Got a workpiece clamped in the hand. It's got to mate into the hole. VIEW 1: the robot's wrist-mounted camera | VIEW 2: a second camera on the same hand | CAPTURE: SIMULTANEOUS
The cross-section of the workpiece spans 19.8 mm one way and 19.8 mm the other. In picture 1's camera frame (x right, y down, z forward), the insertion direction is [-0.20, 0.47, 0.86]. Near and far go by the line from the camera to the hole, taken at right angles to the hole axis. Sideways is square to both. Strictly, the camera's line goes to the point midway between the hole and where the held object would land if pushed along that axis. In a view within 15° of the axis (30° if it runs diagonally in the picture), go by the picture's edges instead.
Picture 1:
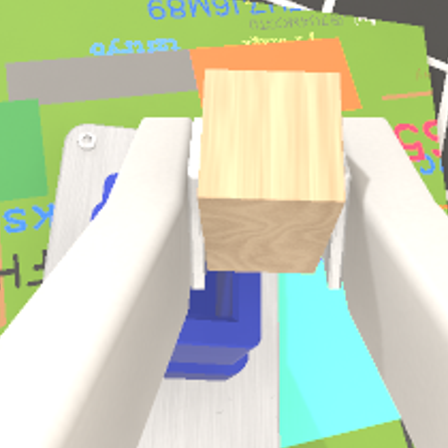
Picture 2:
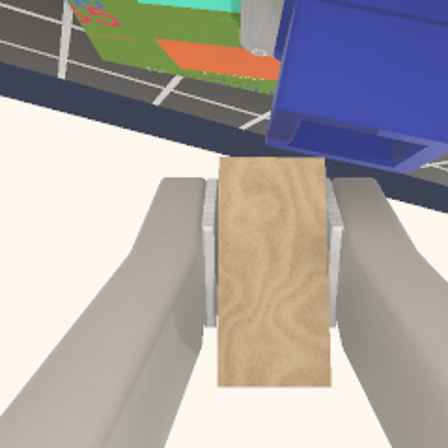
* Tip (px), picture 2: (268, 167)
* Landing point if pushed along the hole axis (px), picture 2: (274, 137)
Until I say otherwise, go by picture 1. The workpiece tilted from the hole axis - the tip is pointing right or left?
Right
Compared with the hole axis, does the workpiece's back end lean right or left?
Left
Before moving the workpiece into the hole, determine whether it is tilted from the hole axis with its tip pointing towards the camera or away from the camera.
Away
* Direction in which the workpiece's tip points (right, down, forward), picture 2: [0.00, -0.98, 0.20]
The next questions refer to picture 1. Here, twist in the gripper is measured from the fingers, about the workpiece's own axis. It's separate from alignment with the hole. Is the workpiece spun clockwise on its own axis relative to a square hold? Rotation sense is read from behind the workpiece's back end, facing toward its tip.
Yes
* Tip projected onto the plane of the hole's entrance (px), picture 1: (254, 231)
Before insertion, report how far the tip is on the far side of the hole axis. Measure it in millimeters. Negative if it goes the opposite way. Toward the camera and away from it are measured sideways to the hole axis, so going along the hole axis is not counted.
12.3
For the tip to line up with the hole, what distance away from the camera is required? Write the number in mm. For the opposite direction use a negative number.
-12.3
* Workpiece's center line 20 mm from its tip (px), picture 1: (265, 184)
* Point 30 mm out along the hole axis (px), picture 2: (321, 301)
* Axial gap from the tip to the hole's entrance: 6.4 mm
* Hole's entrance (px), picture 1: (180, 256)
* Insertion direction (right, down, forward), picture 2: [0.20, -0.97, 0.16]
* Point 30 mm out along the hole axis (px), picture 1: (207, 200)
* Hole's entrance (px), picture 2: (349, 145)
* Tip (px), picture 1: (261, 220)
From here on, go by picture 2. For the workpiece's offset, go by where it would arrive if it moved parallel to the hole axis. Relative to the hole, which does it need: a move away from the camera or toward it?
toward
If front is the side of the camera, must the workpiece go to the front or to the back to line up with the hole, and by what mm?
To the front, 5.0 mm.
